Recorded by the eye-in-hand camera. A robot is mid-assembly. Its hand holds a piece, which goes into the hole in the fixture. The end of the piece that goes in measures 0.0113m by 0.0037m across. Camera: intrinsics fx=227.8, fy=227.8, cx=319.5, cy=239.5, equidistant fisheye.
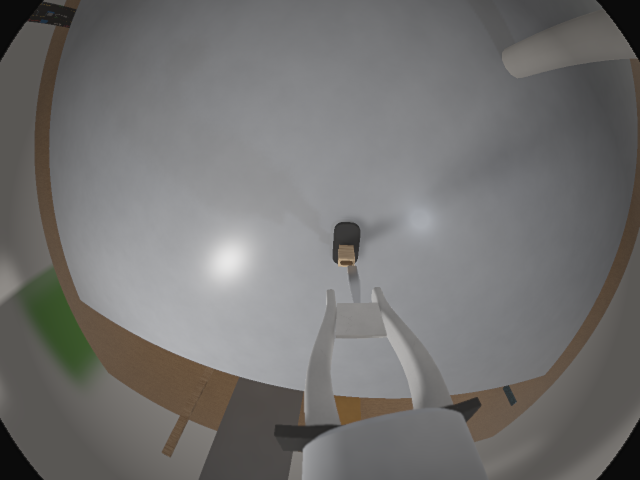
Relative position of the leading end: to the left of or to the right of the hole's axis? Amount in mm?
right, 5.6 mm
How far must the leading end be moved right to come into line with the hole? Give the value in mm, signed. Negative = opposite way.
-5.6
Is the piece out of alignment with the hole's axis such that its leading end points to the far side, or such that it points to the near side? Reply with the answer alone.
far side
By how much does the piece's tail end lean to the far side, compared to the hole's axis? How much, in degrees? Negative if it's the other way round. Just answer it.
-8
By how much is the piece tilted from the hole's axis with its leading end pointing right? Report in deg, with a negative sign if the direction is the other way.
-1
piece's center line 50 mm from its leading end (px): [354, 286]
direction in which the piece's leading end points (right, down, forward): [0.08, -0.24, 0.97]
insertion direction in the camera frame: [0.09, -0.36, 0.93]
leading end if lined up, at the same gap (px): [346, 263]
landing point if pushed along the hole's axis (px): [351, 265]
